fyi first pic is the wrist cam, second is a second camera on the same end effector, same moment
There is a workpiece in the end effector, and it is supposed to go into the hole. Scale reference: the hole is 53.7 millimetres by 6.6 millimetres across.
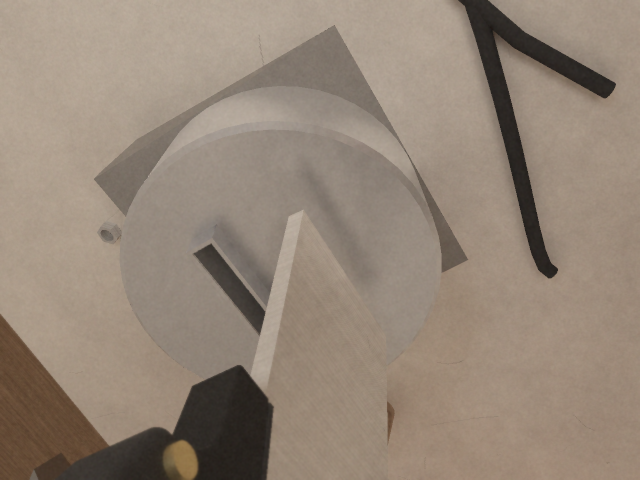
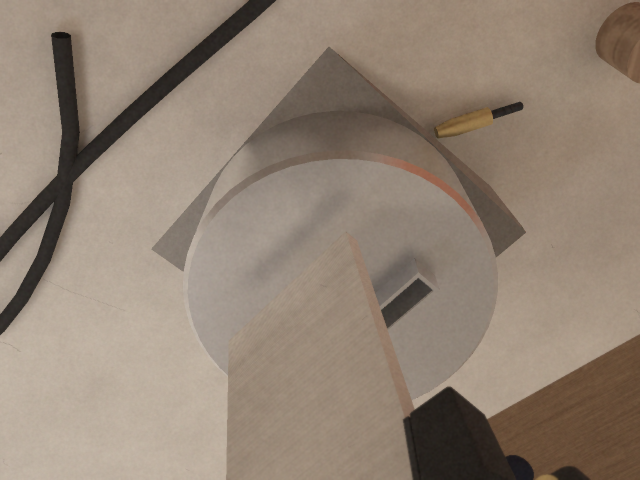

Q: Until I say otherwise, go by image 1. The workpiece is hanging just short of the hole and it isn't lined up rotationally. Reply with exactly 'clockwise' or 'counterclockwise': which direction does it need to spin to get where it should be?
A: counterclockwise
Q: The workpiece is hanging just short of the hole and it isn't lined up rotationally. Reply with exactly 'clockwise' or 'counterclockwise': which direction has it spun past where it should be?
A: clockwise
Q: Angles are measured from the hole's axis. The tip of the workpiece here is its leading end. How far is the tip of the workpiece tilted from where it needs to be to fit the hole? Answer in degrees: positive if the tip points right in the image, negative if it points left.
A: +4°
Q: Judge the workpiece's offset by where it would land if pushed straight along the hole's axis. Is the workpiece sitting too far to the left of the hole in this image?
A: No
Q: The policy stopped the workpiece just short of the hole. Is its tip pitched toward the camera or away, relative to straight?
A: Its tip is pitched toward the camera.
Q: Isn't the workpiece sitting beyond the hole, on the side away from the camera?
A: No
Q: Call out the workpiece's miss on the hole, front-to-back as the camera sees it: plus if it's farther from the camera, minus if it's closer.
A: -19.2 mm
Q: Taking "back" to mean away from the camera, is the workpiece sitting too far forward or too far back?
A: too far forward
